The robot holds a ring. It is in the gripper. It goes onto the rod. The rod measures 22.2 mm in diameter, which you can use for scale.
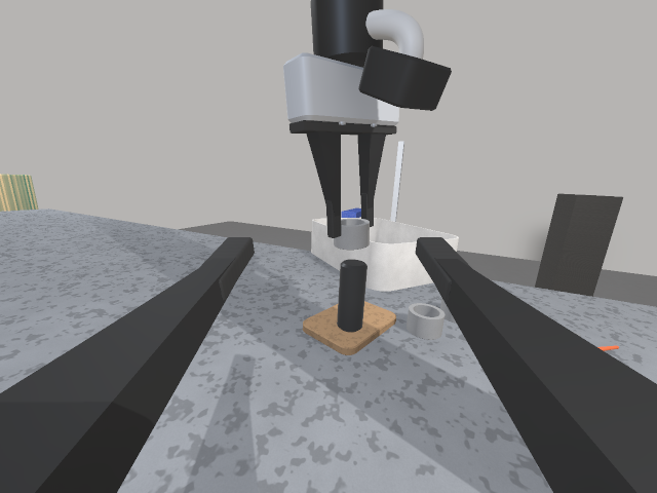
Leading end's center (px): [351, 244]
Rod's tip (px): [354, 262]
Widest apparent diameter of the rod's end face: 22 px
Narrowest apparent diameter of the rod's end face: 7 px
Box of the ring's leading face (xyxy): [333, 239, 369, 250]
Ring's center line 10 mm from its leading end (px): [351, 233]
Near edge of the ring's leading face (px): [351, 250]
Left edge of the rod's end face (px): [342, 261]
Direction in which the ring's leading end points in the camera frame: [0.05, 0.95, 0.31]
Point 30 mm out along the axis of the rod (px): [356, 226]
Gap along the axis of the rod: 11.3 mm
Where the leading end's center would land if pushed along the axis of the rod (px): [350, 256]
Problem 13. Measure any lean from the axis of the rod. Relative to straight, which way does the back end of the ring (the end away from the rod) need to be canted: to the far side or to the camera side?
Far side
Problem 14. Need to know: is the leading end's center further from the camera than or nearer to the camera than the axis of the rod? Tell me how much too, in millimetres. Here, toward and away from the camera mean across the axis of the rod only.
Hard to tell from this view: probably between 8.0 mm further and 20.0 mm further. I'd look again from closer, or from another side.
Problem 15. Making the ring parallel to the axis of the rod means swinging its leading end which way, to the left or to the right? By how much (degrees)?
5° left
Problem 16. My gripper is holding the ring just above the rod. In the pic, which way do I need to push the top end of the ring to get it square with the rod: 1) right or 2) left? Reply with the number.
1
